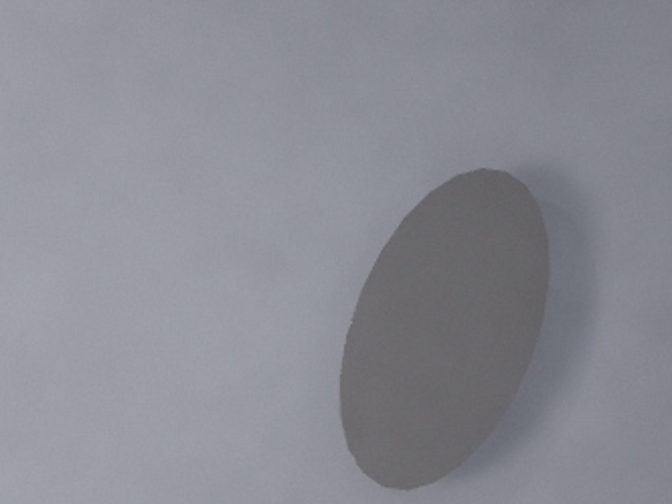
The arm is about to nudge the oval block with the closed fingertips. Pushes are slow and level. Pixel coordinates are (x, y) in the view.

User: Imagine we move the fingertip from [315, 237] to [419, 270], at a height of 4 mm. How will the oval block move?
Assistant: It slides, and turns clockwise by about 15° (seen from above).
